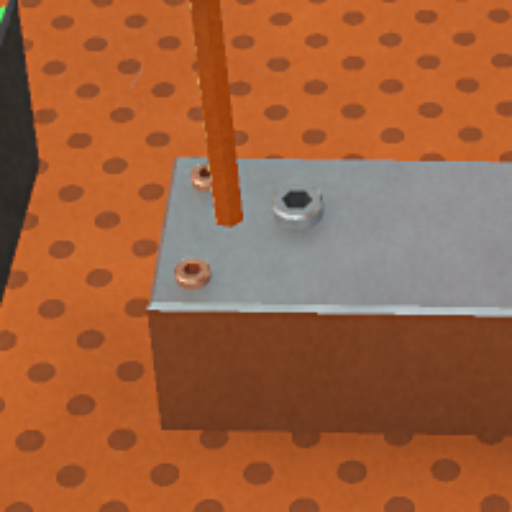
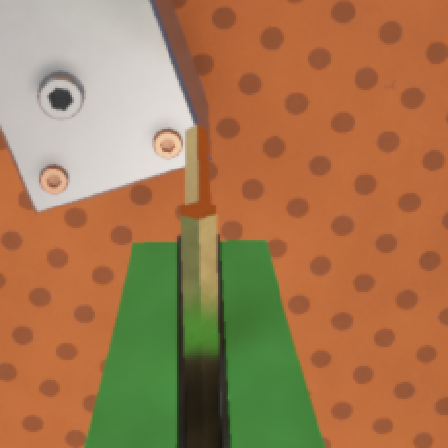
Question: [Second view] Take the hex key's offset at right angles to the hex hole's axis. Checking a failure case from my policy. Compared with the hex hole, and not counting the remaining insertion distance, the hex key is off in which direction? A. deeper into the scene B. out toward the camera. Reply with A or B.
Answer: B
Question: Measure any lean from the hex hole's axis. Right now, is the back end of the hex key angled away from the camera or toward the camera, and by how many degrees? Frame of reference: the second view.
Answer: Away from the camera, 1.6 degrees
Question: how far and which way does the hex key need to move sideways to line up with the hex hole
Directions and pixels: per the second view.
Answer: 20.6 mm left
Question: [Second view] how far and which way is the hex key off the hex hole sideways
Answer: 20.6 mm right
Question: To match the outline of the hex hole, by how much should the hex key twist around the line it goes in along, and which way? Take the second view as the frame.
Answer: Anticlockwise, 17.1°.
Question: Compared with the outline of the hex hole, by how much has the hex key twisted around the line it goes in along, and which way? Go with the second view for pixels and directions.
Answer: Clockwise, 17.1°.
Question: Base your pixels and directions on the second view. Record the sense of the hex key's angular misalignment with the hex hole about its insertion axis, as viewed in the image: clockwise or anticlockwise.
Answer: clockwise
